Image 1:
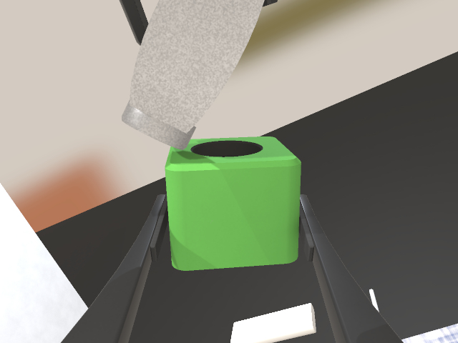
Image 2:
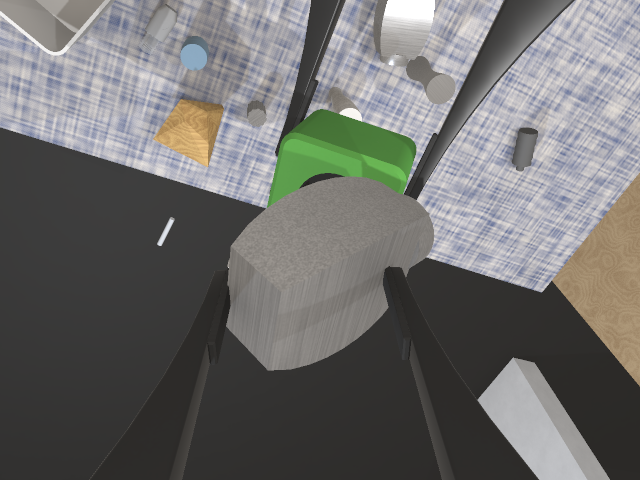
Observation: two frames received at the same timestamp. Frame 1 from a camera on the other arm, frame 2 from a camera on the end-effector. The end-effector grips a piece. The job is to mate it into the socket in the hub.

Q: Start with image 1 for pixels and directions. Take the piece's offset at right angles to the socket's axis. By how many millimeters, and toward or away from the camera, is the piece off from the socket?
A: 6 mm toward the camera.
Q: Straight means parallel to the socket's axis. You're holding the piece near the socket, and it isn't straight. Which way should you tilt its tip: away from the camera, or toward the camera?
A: away
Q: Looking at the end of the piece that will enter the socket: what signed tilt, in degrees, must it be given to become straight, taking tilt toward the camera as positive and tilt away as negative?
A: -8.1°
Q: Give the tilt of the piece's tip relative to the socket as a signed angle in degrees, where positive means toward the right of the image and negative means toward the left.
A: -29.0°
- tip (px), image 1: x=153, y=135
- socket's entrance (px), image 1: x=226, y=147
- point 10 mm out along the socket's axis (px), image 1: x=226, y=122
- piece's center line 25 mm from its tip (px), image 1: x=183, y=73
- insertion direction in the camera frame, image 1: [0.02, 0.96, 0.27]
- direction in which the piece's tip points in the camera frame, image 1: [-0.45, 0.89, 0.06]
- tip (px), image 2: x=404, y=227
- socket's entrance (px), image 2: x=331, y=209
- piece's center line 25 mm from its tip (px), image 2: x=357, y=252
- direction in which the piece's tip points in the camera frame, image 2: [0.70, -0.32, 0.63]
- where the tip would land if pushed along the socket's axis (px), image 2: x=407, y=218
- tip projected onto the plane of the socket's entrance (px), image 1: x=154, y=154
